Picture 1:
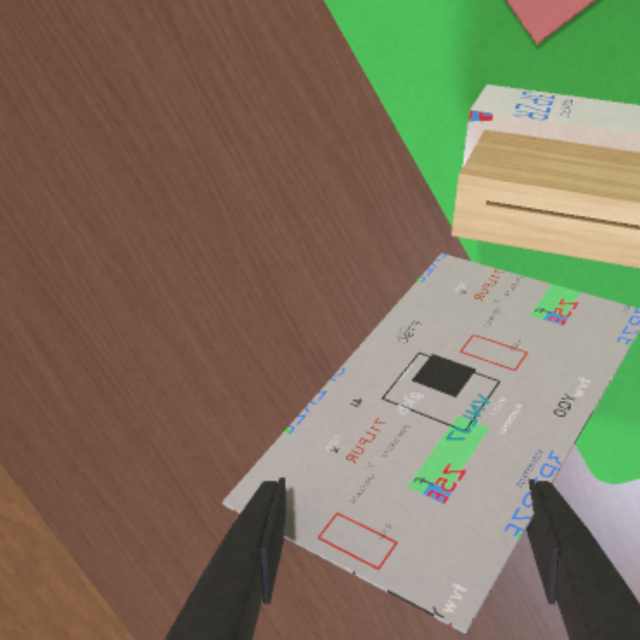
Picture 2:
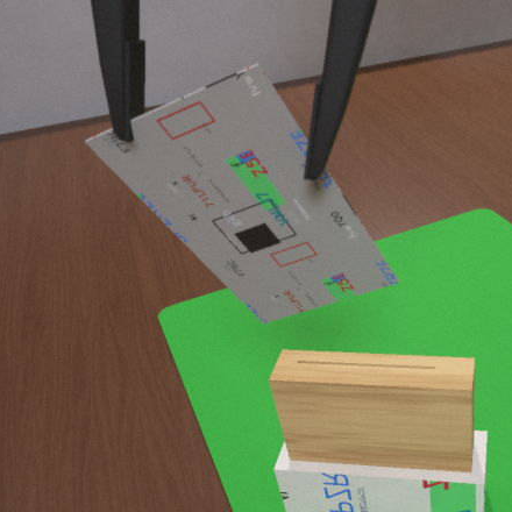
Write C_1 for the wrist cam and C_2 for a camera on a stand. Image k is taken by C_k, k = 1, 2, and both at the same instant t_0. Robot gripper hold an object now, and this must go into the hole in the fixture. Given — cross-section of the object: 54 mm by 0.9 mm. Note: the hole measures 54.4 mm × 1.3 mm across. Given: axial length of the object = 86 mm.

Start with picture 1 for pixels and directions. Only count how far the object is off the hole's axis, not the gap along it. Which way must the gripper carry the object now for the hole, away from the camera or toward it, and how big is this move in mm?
Toward the camera, 4.9 mm.
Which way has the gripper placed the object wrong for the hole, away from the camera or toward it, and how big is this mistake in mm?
Away from the camera, 4.9 mm.
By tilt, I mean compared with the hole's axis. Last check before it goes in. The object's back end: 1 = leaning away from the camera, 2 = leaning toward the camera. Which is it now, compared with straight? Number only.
1
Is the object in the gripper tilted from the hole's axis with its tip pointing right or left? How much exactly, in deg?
right, 18°
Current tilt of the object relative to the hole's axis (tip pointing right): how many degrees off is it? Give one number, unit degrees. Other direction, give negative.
18
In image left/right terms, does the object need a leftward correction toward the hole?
No
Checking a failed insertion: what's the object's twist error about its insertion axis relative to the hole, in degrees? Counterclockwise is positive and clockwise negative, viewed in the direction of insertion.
6°
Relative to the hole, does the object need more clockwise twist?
Yes.
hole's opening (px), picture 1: (585, 219)
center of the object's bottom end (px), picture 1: (539, 281)
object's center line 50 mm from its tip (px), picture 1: (434, 424)
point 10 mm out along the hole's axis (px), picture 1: (583, 232)
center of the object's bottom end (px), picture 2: (329, 303)
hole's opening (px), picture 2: (365, 364)
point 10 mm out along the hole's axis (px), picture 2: (362, 344)
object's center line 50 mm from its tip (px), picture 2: (248, 203)
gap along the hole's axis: 32.6 mm
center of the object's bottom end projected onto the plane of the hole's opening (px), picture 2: (340, 372)
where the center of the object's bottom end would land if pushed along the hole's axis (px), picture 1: (549, 231)
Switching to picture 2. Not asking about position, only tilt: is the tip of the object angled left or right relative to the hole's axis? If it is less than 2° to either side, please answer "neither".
right
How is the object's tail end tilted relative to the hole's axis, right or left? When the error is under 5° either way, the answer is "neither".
left
